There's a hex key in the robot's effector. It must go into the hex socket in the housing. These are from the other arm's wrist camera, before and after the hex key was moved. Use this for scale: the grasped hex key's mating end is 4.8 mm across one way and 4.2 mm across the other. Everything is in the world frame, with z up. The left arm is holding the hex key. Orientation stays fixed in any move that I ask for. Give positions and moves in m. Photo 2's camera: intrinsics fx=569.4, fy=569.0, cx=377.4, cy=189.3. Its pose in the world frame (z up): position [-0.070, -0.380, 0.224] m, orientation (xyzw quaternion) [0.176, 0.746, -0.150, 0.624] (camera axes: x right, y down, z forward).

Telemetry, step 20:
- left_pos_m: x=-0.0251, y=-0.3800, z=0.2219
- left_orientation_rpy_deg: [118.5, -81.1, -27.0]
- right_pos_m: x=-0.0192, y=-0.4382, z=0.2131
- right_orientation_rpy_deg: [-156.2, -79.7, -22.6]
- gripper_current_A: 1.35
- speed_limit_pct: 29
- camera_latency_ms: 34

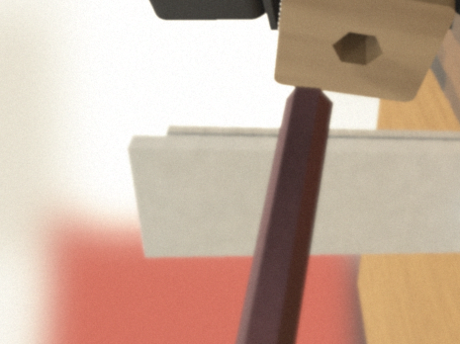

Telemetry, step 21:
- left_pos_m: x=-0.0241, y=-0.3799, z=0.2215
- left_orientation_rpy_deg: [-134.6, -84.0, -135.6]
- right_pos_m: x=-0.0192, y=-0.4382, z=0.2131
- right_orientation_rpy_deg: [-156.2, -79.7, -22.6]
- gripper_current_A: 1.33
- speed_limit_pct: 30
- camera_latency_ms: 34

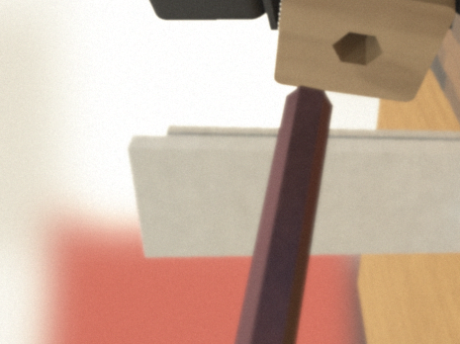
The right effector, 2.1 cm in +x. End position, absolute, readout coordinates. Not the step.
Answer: x=0.0018, y=-0.4382, z=0.2131
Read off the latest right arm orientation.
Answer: [-156.2, -79.7, -22.6]
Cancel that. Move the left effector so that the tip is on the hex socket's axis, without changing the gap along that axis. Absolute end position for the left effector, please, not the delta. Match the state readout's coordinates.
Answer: x=-0.0237, y=-0.3795, z=0.2167
